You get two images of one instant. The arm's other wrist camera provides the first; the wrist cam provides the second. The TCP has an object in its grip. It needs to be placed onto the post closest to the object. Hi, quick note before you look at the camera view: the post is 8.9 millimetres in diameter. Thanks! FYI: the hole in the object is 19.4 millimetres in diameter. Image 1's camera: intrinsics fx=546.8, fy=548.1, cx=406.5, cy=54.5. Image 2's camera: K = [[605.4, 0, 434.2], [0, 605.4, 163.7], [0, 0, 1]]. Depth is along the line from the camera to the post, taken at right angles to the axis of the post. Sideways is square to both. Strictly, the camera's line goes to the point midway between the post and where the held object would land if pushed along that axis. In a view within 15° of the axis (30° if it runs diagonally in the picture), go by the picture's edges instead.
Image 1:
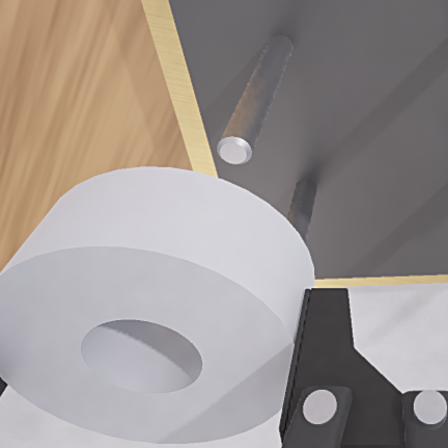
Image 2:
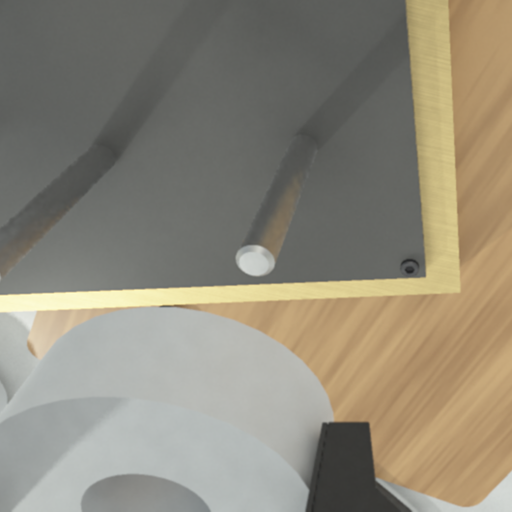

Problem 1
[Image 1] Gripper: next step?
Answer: It's lined up and straight, so push it straight on.
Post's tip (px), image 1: [233, 153]
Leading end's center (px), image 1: [181, 270]
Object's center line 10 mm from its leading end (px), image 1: [160, 317]
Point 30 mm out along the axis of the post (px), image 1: [193, 244]
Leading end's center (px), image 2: [188, 416]
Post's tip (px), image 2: [254, 263]
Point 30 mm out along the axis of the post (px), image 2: [211, 363]
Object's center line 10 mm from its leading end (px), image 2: [166, 469]
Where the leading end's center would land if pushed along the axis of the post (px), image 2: [249, 274]
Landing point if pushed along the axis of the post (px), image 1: [237, 143]
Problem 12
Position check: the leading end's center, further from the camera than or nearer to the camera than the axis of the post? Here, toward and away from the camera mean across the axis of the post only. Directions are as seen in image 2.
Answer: Further
